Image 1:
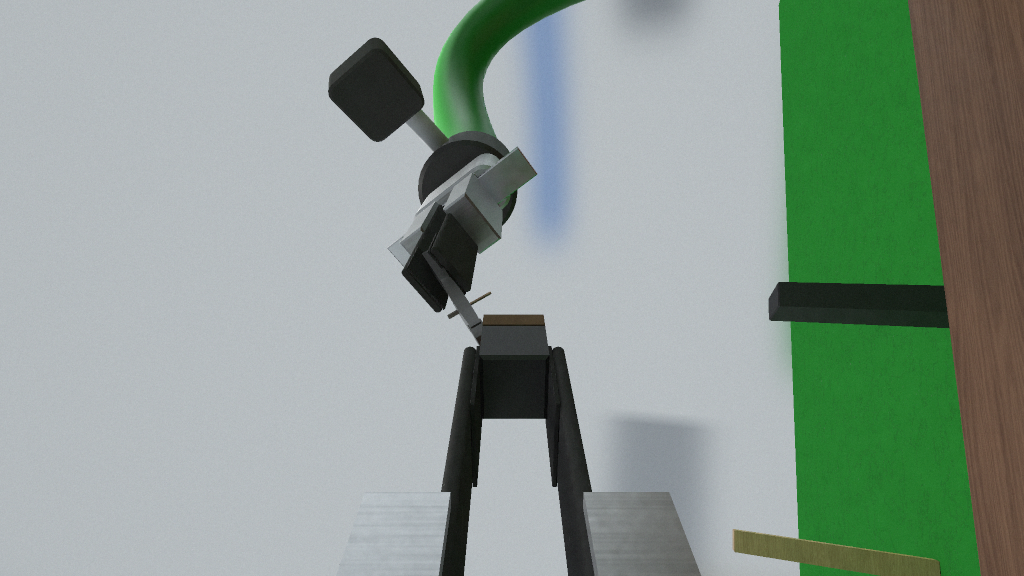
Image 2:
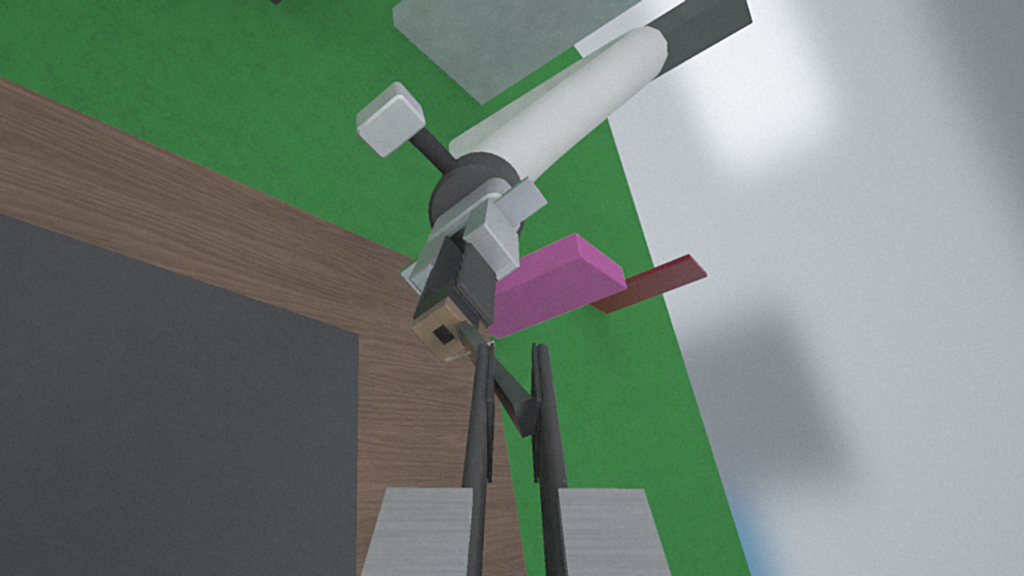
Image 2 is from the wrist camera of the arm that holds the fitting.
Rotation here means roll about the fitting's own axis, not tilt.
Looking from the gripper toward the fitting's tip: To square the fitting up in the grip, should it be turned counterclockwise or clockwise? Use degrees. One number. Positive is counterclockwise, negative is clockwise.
-15
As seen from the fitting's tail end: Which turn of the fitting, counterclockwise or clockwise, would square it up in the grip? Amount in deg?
clockwise, 15°
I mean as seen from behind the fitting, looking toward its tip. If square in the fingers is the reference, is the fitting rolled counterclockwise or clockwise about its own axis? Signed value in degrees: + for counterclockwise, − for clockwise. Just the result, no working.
15
